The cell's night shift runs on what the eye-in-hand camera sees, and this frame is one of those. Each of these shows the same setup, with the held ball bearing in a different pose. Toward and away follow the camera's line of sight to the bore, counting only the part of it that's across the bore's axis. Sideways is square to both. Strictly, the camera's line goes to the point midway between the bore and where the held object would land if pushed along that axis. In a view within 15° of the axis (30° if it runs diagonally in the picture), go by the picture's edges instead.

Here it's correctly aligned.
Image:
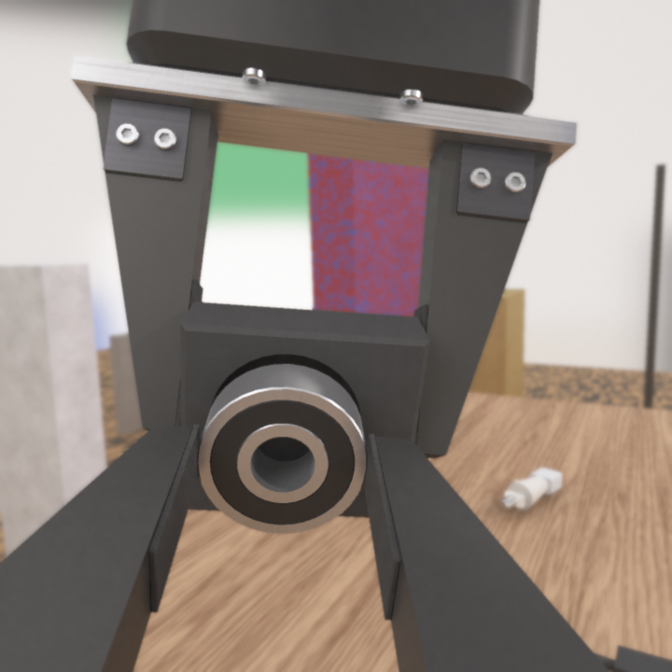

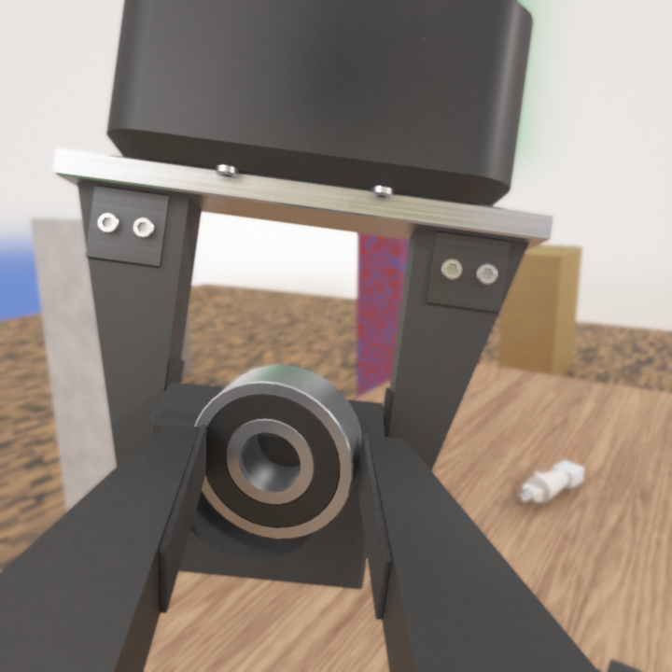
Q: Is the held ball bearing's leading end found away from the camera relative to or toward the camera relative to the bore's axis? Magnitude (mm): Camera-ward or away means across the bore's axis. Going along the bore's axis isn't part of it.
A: 22.7 mm toward
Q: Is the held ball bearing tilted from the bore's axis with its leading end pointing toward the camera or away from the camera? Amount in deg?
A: 9 degrees away
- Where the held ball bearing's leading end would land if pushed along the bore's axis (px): [288, 428]

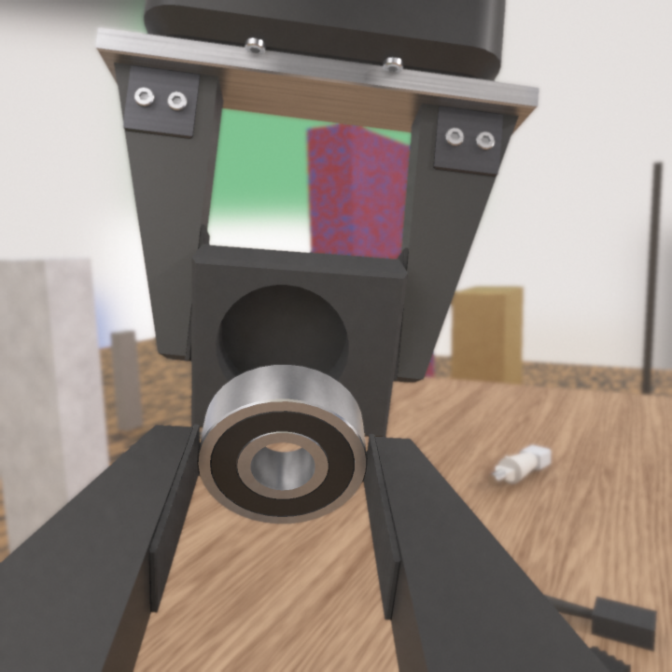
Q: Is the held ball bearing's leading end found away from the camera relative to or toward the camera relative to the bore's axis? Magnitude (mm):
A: 6.4 mm away
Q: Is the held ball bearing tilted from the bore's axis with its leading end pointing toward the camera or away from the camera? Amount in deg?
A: 12 degrees toward
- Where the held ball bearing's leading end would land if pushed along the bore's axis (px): [288, 373]

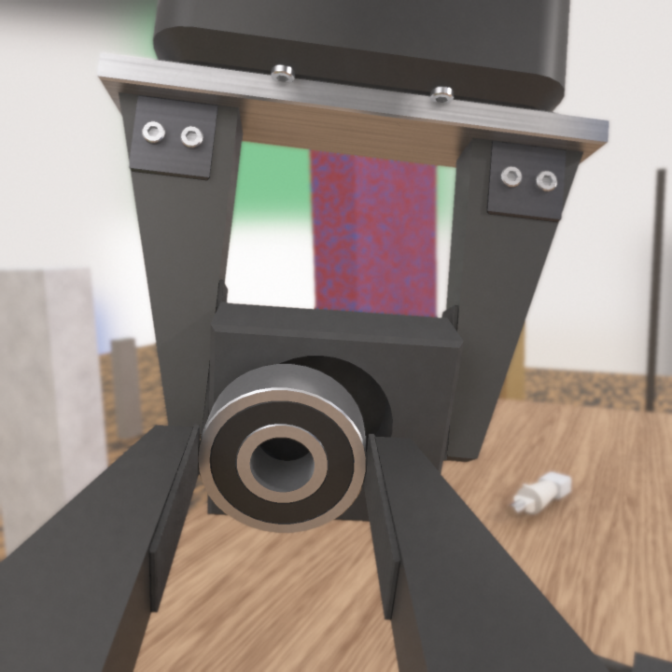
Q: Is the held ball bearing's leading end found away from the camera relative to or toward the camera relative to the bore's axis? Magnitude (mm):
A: 0.8 mm away
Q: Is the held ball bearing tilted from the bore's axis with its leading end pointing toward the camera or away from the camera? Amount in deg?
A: 1 degree toward
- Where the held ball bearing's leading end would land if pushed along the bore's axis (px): [286, 430]

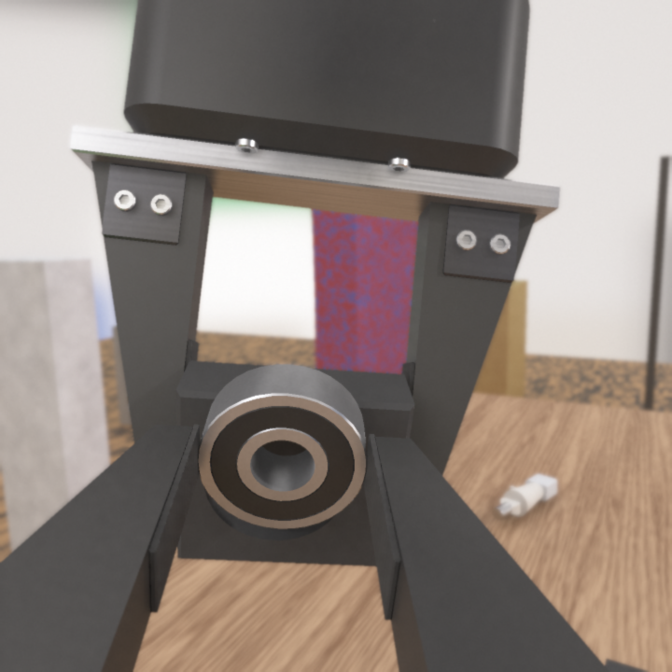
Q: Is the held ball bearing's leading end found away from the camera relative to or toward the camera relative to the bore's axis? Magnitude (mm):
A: 15.6 mm toward
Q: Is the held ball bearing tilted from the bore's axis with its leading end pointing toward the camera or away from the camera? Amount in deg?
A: 5 degrees toward
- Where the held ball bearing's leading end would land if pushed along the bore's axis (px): [286, 419]

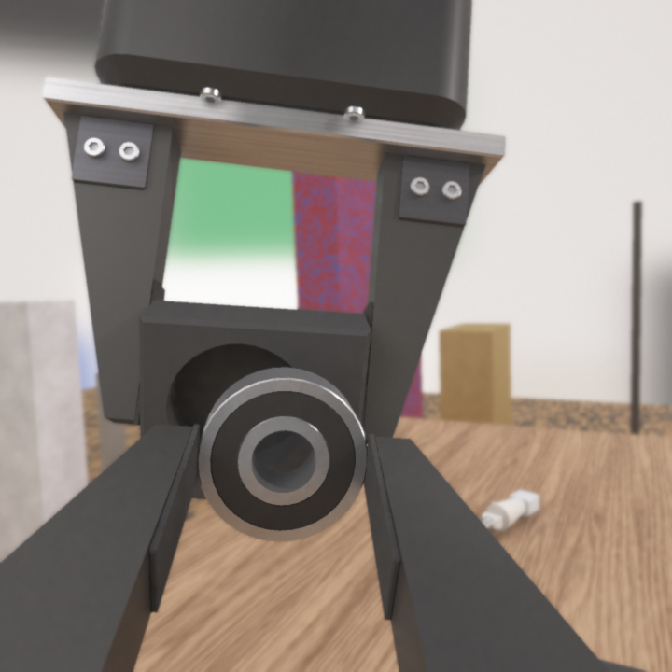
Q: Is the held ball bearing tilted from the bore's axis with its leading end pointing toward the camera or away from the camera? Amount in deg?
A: 9 degrees away
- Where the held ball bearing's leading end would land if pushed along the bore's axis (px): [283, 414]

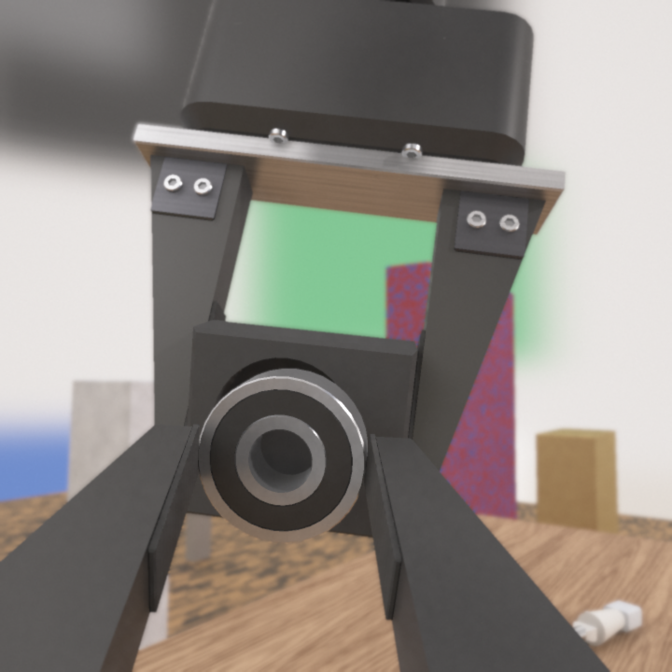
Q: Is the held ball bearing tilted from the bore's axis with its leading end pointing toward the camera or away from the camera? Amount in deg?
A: 2 degrees away
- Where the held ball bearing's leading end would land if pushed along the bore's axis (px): [298, 429]

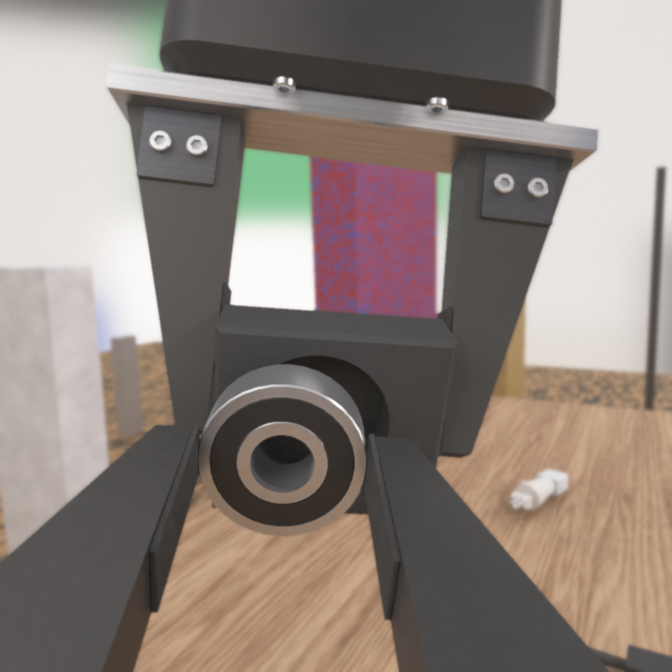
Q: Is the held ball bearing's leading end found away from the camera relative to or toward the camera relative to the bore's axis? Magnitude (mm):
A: 0.8 mm toward
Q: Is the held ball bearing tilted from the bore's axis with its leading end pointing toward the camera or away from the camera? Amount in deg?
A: 3 degrees away
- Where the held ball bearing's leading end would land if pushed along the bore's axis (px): [287, 420]
